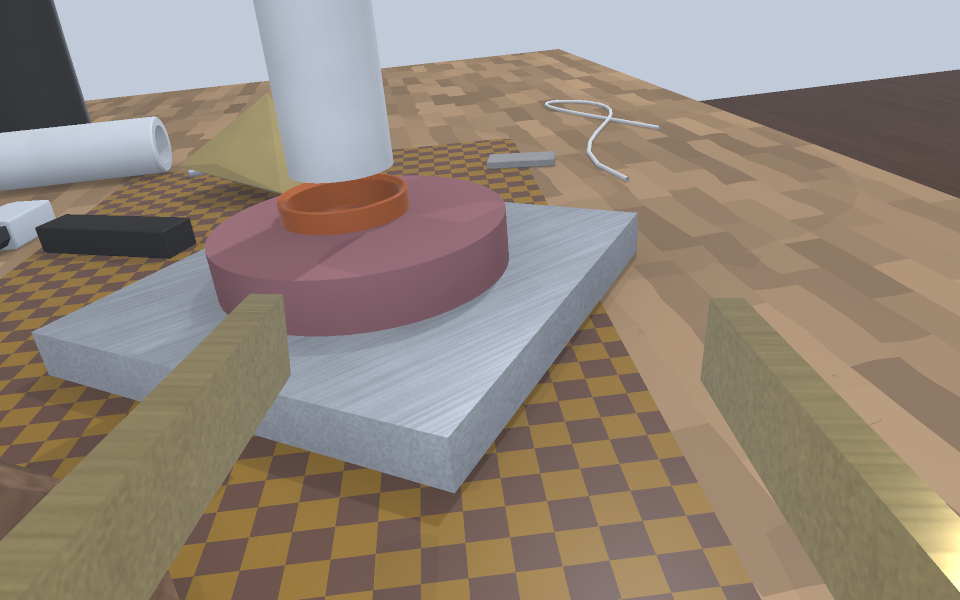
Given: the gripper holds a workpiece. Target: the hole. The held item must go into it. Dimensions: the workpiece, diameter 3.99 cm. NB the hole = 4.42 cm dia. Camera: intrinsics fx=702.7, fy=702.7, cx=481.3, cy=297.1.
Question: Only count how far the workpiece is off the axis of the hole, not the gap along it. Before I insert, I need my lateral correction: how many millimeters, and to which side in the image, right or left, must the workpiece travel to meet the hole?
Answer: 1 mm, left

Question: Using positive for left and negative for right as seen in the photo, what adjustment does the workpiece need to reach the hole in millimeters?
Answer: +1 mm
